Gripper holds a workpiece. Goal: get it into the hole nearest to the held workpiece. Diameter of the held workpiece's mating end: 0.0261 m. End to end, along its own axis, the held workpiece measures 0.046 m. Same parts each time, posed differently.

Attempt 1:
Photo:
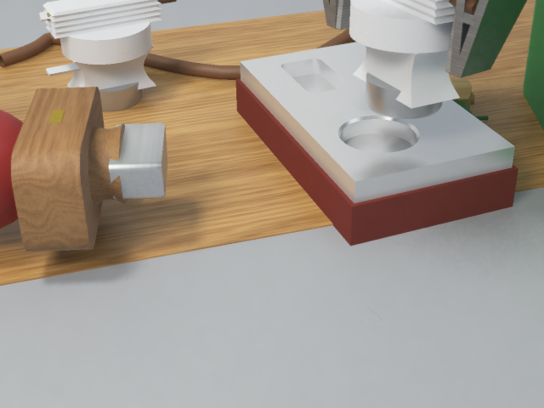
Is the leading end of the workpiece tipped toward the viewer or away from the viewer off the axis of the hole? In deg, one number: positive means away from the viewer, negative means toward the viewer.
-3.3
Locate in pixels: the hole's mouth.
(378, 133)
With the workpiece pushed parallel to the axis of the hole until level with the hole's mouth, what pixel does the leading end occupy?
(400, 141)
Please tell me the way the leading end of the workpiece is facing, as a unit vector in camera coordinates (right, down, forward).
[0.01, 0.88, 0.47]

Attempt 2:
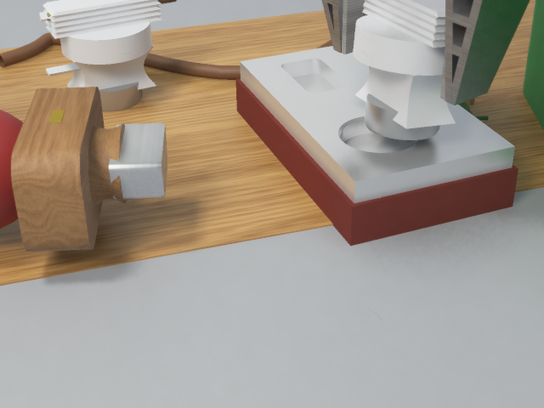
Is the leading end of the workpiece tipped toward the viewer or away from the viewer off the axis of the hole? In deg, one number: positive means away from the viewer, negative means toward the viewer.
-6.7
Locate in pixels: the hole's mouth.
(378, 133)
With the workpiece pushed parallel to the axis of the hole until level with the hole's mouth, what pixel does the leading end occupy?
(400, 138)
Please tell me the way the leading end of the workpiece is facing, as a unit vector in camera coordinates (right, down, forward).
[-0.05, 0.90, 0.43]

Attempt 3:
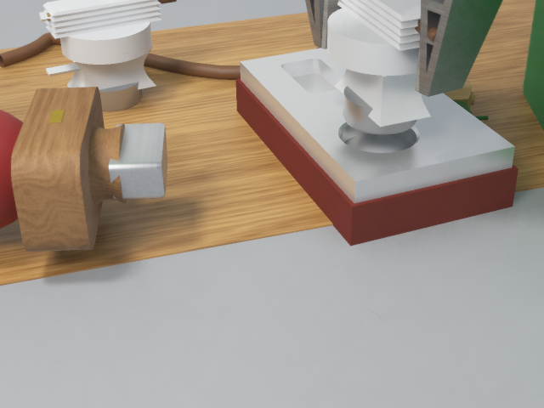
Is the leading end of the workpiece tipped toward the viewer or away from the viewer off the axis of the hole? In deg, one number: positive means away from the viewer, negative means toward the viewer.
0.4
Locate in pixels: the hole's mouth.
(378, 133)
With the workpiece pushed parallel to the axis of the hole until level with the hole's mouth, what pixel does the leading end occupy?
(379, 133)
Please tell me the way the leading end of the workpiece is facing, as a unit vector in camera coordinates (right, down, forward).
[0.01, 0.85, 0.53]

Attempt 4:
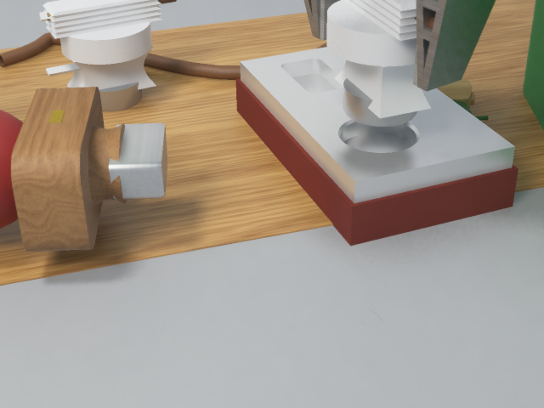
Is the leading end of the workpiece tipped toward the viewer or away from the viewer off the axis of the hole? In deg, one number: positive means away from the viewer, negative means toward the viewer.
0.0
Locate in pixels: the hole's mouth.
(378, 133)
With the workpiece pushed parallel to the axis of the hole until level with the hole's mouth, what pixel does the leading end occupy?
(378, 133)
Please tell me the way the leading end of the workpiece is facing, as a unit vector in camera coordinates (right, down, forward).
[0.01, 0.85, 0.52]

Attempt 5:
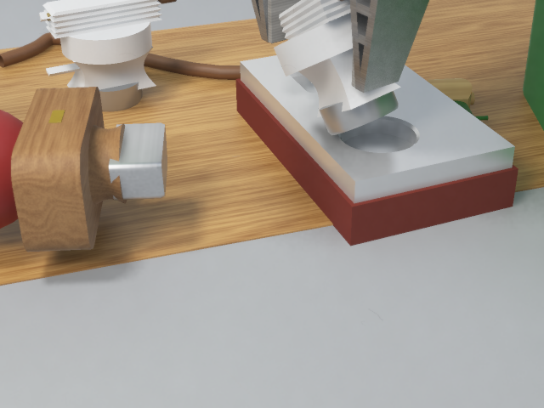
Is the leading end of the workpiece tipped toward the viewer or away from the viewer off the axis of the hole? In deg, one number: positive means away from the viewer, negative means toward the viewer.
-21.1
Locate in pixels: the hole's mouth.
(378, 133)
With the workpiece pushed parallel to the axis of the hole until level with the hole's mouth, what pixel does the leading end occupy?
(363, 138)
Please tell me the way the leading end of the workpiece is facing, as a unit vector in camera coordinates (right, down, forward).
[0.39, 0.91, 0.12]

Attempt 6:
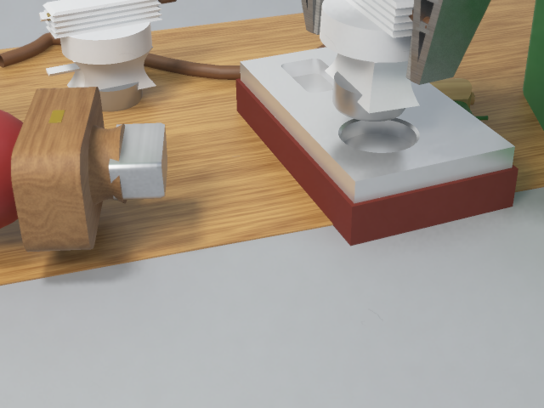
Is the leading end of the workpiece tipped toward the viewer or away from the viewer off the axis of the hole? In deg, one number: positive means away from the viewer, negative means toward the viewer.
0.7
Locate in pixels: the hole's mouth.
(378, 133)
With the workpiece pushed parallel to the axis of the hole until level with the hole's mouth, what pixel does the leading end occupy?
(367, 128)
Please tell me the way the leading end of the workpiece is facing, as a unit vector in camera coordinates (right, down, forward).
[-0.04, 0.84, 0.54]

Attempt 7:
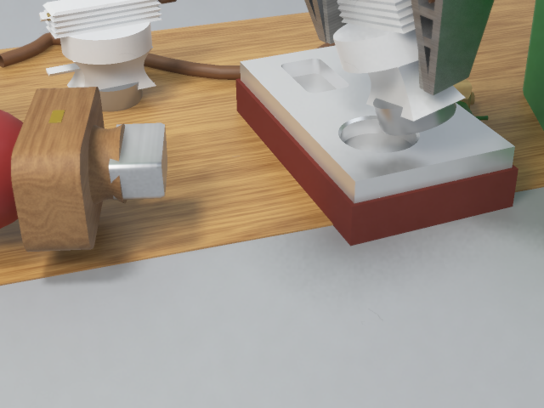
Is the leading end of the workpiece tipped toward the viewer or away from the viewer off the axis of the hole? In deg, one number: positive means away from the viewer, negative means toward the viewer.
-6.6
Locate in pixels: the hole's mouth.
(378, 133)
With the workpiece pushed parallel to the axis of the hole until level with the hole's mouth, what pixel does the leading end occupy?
(416, 150)
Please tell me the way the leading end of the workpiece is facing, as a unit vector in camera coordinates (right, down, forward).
[0.32, 0.88, 0.36]

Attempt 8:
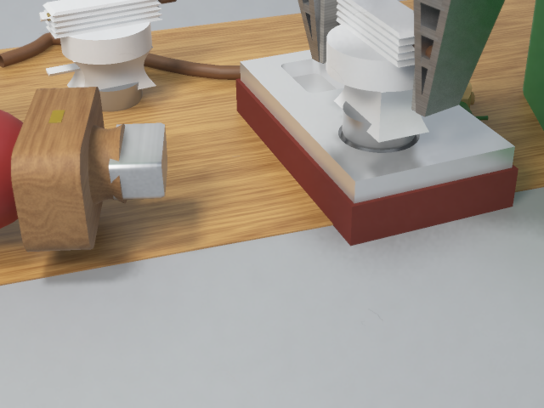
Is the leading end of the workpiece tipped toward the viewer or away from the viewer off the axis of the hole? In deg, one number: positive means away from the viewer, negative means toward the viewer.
0.1
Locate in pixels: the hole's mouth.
(378, 133)
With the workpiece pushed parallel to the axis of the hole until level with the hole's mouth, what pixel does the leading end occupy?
(378, 133)
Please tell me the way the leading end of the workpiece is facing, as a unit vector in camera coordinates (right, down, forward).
[0.02, 0.85, 0.52]
